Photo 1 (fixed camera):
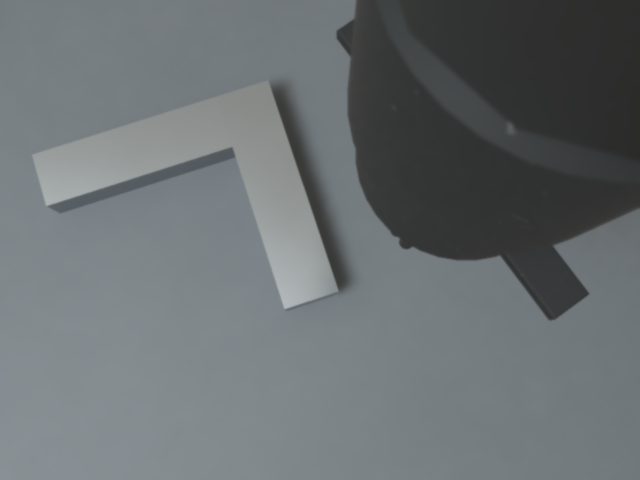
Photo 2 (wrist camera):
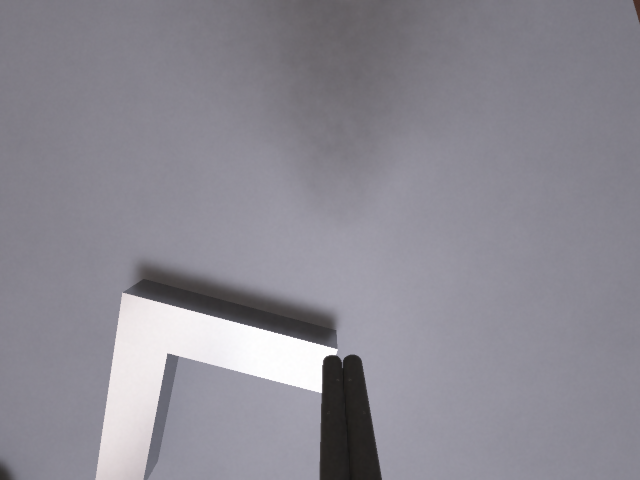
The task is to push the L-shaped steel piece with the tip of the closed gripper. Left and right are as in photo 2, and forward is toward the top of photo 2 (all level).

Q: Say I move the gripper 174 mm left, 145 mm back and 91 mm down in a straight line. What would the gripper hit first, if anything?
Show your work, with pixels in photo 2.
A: Path of the gripper's tip: (342, 368) to (91, 464)
Height above the table: 87 mm to -3 mm
After 179 mm, a finger hits the L-shaped steel piece at (132, 456).
Answer: The L-shaped steel piece
